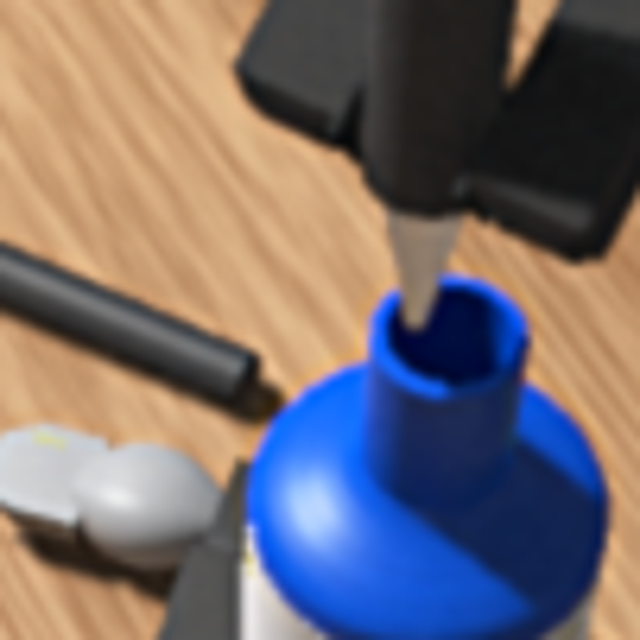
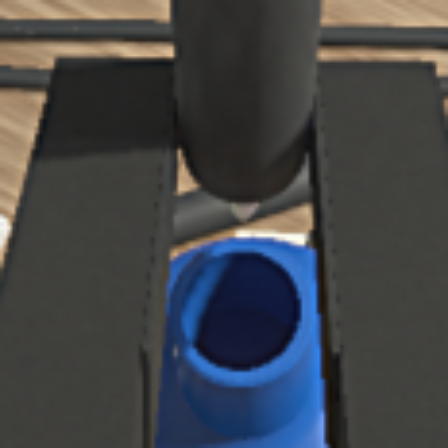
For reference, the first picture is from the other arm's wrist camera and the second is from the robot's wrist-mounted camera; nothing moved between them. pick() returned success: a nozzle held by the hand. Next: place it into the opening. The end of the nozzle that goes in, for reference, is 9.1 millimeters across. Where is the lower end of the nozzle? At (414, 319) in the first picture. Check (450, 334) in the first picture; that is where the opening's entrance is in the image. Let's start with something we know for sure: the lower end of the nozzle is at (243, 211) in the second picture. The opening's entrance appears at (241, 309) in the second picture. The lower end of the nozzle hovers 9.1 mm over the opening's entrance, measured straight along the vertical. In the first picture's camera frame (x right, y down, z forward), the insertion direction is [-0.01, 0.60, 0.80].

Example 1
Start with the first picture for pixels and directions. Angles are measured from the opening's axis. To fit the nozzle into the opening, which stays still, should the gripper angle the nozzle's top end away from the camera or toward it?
Angle the top end 4 degrees toward the camera.
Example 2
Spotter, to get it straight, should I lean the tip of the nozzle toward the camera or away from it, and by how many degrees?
Away from the camera, 4°
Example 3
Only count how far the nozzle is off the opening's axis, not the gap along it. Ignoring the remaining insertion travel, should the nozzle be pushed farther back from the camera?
Yes.
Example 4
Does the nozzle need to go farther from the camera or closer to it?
Farther from the camera, by 6.2 mm.
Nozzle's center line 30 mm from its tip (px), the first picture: (437, 82)
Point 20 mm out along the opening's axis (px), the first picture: (467, 199)
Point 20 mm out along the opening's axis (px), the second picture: (234, 236)
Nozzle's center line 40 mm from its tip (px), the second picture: (245, 47)
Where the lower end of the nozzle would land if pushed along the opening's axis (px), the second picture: (246, 244)
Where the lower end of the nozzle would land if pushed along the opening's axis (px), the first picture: (408, 378)
